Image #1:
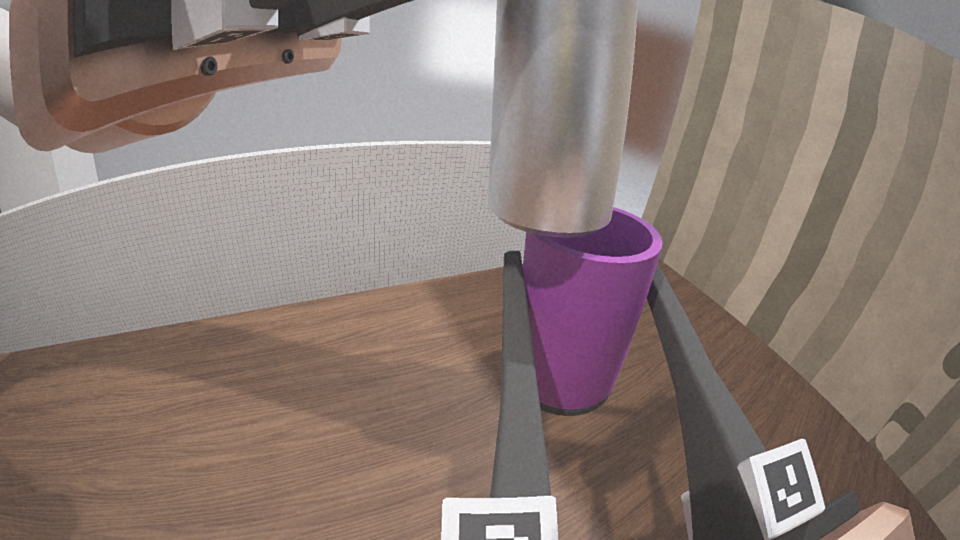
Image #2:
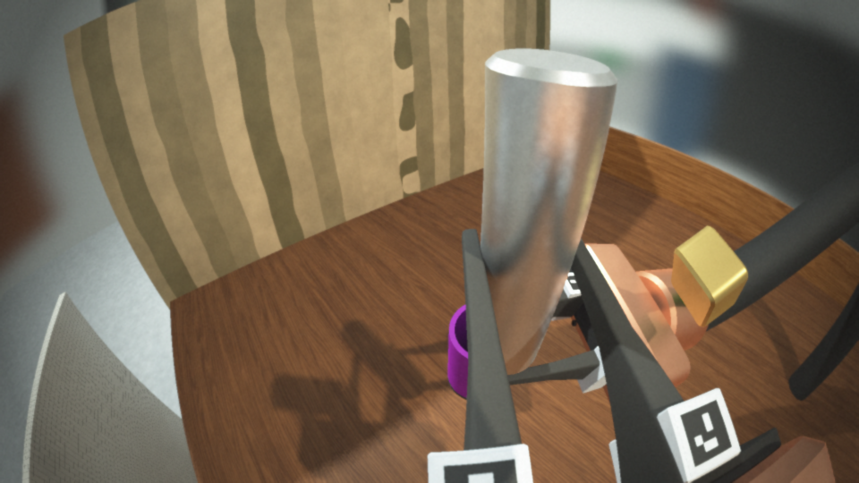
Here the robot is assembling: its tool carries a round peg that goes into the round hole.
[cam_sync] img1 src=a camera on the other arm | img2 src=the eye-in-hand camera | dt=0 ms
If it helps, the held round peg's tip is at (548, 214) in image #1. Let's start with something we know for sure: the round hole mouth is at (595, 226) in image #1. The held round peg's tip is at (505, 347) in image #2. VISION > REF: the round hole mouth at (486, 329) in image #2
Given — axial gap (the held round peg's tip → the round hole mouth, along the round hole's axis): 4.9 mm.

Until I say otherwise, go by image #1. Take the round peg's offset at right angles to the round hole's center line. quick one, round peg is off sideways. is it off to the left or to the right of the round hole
to the left

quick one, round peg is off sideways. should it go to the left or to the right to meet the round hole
to the right

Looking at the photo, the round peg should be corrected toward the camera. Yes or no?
No

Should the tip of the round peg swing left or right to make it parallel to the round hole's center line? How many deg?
right, 0.4°

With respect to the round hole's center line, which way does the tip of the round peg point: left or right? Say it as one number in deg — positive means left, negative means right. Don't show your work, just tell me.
0.4

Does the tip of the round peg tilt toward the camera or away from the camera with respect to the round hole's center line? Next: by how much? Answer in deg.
toward, 2.0°

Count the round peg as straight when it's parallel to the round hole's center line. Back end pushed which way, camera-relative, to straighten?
Toward the camera.
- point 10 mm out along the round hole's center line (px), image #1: (601, 191)
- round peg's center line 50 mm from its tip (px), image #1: (567, 2)
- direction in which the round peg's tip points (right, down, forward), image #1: [-0.03, 0.86, 0.51]
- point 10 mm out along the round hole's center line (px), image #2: (488, 318)
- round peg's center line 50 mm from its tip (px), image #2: (521, 276)
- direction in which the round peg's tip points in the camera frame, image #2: [0.07, 0.73, 0.68]
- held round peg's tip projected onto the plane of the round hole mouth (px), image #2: (503, 352)
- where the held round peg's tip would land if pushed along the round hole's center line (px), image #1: (546, 232)
